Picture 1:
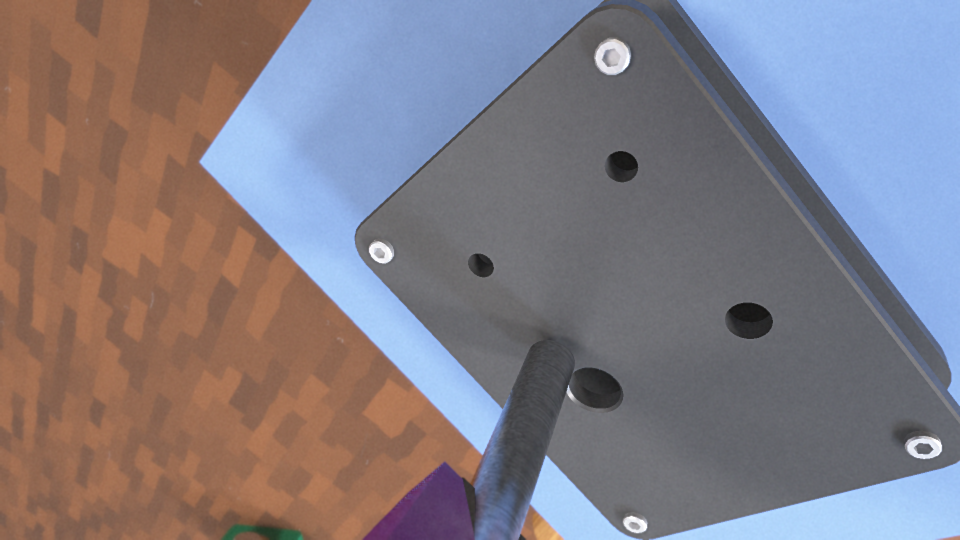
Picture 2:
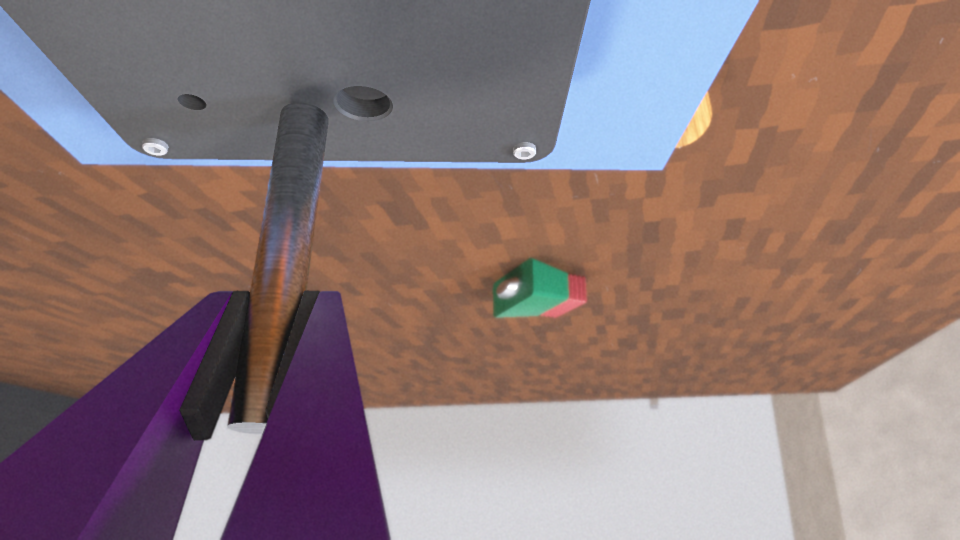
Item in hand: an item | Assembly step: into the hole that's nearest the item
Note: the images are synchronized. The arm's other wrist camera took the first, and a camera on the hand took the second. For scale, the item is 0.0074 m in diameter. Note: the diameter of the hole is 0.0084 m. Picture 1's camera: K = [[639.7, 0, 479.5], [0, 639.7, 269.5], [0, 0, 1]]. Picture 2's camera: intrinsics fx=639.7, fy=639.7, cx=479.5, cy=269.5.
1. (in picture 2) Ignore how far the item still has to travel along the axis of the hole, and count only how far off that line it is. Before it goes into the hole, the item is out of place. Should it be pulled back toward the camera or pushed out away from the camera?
Pulled back

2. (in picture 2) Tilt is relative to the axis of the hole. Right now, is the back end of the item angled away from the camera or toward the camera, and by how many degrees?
Toward the camera, 4 degrees

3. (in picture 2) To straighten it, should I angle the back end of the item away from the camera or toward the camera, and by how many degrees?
Away from the camera, 4 degrees

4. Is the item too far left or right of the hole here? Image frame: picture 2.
left
